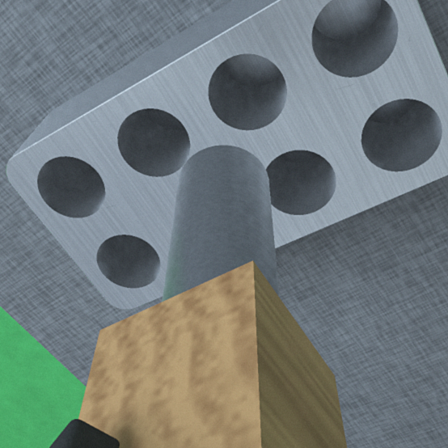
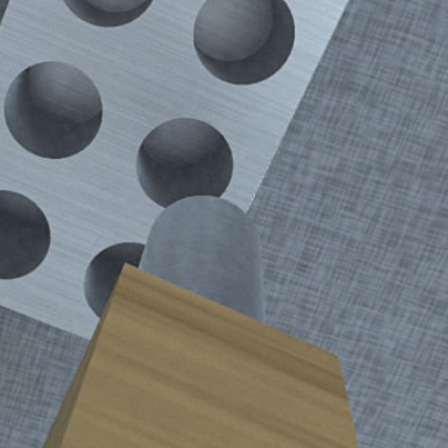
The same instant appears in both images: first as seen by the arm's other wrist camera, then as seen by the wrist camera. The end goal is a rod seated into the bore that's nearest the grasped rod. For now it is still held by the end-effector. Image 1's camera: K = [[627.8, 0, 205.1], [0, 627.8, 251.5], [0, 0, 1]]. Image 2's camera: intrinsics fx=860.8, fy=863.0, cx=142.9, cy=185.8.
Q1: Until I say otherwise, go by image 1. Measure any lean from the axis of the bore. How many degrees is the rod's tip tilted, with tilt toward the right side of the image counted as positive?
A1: -4.9°
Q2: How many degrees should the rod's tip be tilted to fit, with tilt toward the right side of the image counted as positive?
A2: 4.9°
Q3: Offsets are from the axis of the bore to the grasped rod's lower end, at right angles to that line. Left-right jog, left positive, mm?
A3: -3 mm
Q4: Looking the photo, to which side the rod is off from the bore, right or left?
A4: Left
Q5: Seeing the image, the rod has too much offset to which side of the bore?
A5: The left
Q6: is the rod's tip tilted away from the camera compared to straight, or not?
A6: no
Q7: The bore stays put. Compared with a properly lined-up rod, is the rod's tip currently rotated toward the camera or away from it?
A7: The tip is rotated 2.2° toward the camera.
